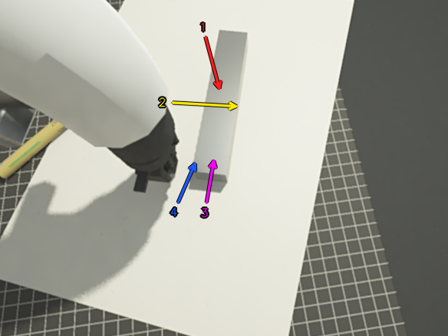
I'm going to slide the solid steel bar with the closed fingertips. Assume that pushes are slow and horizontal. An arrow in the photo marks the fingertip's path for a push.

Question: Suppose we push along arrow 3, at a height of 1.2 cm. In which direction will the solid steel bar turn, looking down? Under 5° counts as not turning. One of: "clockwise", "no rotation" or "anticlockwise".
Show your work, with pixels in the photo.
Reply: The push goes from (206, 202) to (213, 161).
In the photo, it goes mostly up.
The center of mass is at (223, 102).
The push's line passes through the center of mass.
Pushing up, through the center of mass, slides it with almost no turn.
Answer: no rotation
